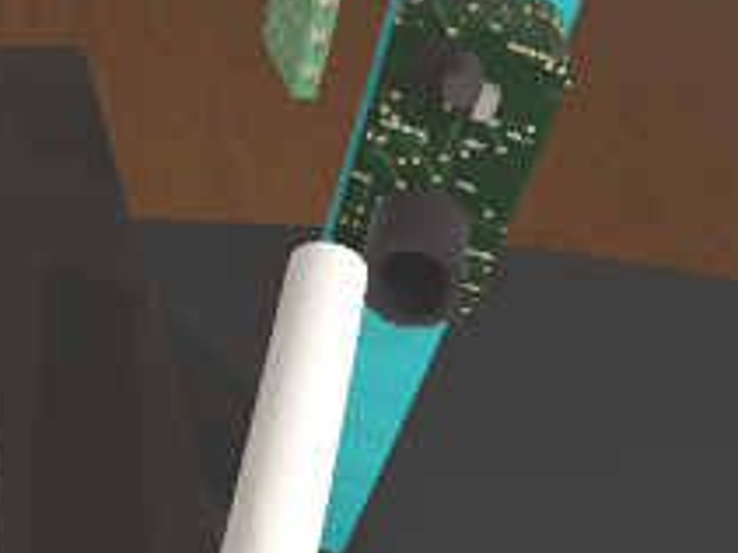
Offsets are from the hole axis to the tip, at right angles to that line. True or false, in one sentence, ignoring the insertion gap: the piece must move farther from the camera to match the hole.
True, it must move farther from the camera.
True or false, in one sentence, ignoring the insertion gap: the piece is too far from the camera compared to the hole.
False, it is not too far from the camera.
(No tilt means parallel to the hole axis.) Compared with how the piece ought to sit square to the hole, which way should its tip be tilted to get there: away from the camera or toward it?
Away from the camera
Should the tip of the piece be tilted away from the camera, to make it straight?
Yes
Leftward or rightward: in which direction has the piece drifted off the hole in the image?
Leftward
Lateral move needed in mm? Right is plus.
11.9 mm
